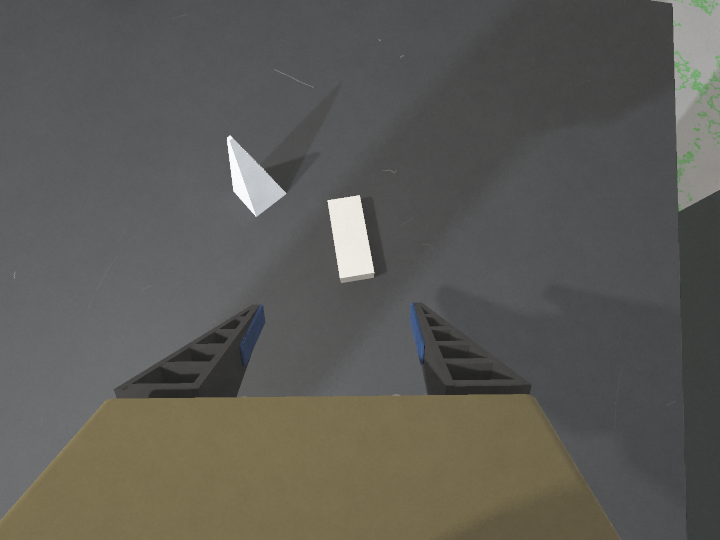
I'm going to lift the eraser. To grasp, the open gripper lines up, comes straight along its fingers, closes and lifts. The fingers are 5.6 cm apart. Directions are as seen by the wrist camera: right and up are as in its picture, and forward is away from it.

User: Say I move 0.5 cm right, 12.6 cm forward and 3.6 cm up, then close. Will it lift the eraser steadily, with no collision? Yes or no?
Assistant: Yes
